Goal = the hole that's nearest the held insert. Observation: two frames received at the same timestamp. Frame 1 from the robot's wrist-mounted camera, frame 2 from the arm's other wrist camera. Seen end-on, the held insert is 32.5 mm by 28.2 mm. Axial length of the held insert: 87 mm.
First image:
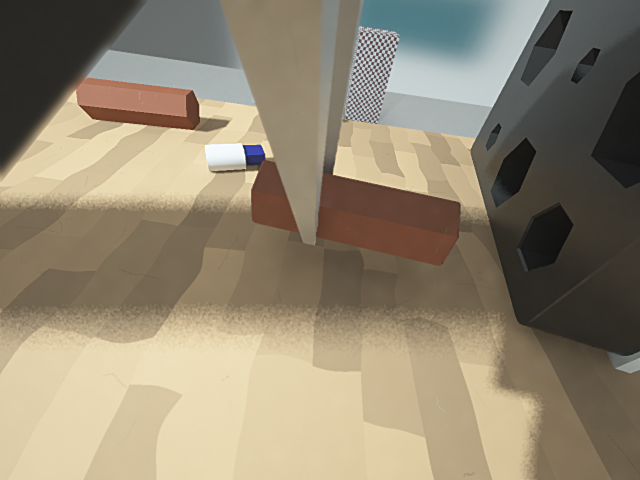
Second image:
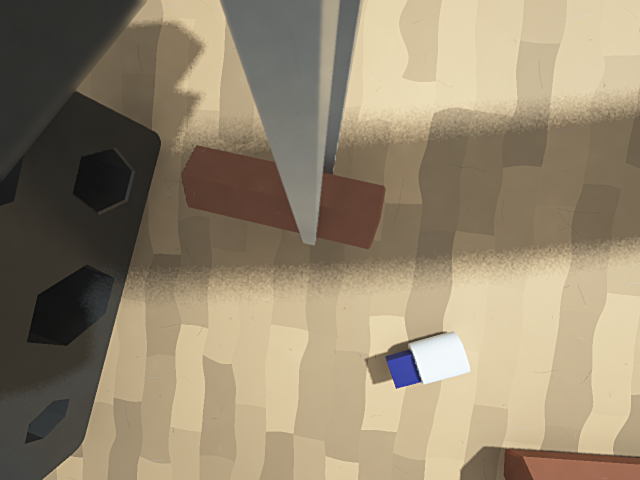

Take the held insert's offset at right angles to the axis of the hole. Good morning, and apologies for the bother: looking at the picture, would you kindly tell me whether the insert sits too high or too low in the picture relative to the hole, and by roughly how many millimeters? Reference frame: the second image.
Too high, by 15.9 mm

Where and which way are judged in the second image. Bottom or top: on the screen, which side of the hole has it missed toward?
top

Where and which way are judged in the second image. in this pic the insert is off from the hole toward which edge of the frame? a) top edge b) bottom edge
a

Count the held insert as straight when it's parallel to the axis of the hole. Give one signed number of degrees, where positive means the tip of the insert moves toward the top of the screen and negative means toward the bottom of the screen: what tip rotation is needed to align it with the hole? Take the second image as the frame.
5
